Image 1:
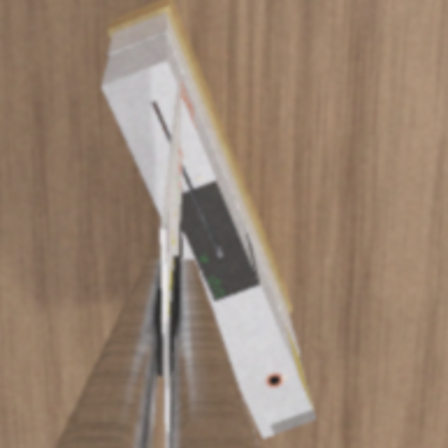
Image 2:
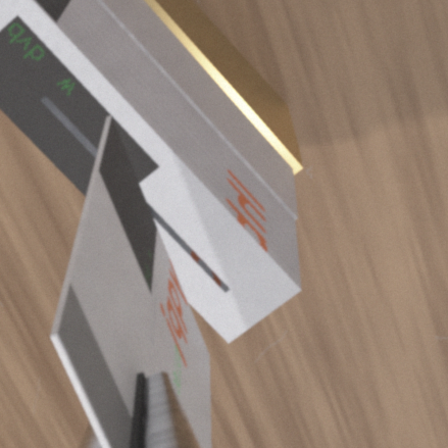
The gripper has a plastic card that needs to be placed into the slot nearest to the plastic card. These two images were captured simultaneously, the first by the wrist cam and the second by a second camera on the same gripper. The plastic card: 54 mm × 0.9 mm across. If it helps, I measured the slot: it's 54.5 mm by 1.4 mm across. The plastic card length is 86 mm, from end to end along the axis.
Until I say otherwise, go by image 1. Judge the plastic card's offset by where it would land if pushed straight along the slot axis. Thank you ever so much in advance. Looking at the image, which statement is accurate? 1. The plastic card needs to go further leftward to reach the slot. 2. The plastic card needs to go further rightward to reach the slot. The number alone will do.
2
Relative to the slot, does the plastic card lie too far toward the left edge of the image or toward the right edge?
It lies too far toward the left edge.
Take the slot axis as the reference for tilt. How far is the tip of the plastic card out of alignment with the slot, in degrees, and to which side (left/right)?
3.1 degrees, right
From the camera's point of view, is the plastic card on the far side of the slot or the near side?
The near side
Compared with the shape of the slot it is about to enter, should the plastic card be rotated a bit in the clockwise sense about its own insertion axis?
No
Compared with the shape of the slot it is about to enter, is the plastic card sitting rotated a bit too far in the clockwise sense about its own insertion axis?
Yes
